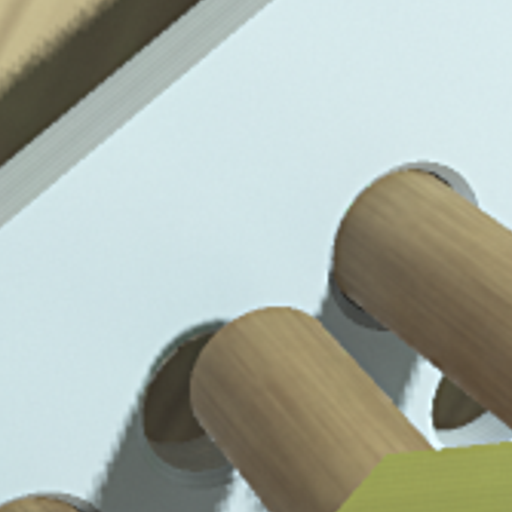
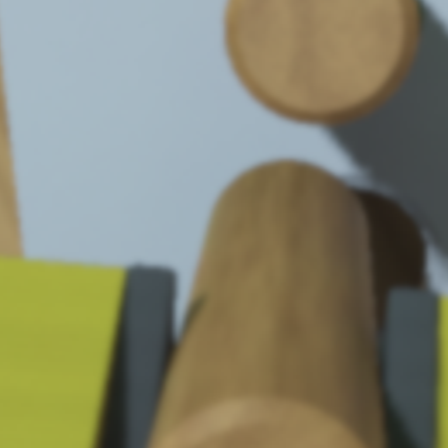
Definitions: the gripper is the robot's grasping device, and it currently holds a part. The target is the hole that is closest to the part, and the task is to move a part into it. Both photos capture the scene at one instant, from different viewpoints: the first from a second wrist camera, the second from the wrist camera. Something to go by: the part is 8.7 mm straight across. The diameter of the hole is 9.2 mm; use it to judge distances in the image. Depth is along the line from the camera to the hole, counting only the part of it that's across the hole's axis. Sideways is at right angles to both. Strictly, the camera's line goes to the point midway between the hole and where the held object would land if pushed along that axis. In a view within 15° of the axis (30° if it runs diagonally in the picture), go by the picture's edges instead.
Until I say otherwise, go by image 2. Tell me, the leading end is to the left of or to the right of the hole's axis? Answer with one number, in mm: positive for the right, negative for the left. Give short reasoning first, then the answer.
Leading end at (287, 235), hole at (348, 269)
Gap along the axis ≈ 3.3 mm
Pushed straight in, it lands at (289, 227)
Its miss has a component of 59.1 px to the left
Scale that way ≈ 17.93 px/mm
Offset = 59.1 / 17.93 = 3.3 mm
=> -3.3

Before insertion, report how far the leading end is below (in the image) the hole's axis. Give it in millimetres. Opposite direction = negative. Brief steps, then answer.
Leading end at (287, 235), hole at (348, 269)
Gap along the axis ≈ 3.3 mm
Pushed straight in, it lands at (289, 227)
Its miss has a component of 42.1 px toward the top of the picture
Scale that way ≈ 17.73 px/mm
Offset = 42.1 / 17.73 = 2.4 mm
=> -2.4

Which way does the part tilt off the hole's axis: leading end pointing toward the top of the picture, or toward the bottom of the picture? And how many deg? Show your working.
Leading end at (287, 235)
30 mm back along its center line: (272, 401)
If it were straight, that would be at (265, 342)
The difference has a component of 59.0 px toward the bottom of the picture
At about 24.29 px/mm, that's 59.0 / 24.29 = 2.4 mm
Its rear end leans asin(2.4 / 30) = 5° that way, so its leading end points toward the top of the picture
=> 5° up
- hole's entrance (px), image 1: (220, 408)
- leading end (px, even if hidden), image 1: (257, 370)
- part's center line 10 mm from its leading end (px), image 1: (337, 464)
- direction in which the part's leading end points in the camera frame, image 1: [-0.51, -0.58, 0.63]
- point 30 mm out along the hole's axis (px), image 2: (347, 383)
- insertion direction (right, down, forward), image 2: [0.03, -0.19, 0.98]
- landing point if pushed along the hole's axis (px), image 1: (229, 344)

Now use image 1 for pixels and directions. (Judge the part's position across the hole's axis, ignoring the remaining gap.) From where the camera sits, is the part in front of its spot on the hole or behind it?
in front

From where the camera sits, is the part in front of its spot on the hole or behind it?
in front
